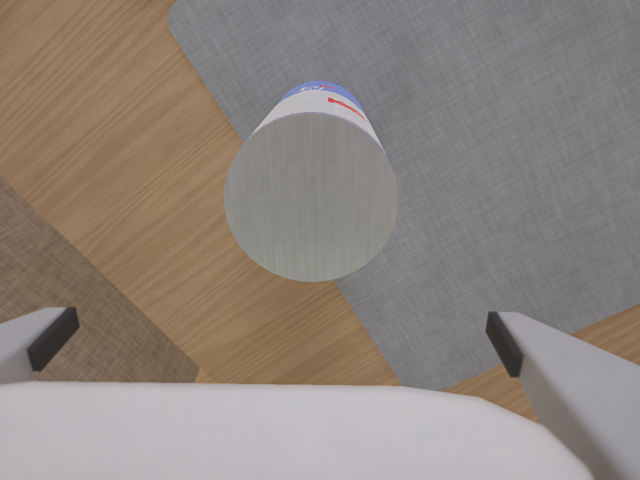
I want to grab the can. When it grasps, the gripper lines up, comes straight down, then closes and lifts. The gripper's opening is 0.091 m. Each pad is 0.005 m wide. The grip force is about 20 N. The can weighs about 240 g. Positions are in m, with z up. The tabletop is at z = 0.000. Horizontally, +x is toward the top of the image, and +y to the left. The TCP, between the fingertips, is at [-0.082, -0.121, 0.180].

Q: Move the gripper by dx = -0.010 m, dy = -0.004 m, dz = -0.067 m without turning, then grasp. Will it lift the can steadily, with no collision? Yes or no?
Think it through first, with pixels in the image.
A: Open fingertips: [185, 241] and [436, 244]
Their height above the table: 0.113 m
Way in: clear.
The fingers overlap it by 0.021 m from their tips.
They only catch its edge, so the first finger pushes it aside.
Answer: No

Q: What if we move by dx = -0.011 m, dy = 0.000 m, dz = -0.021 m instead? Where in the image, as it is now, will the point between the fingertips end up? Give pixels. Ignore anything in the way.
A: [289, 312]

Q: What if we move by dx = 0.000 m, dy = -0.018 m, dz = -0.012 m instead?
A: [359, 292]

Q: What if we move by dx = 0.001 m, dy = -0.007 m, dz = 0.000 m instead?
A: [311, 314]

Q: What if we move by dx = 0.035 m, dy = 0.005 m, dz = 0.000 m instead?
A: [249, 163]
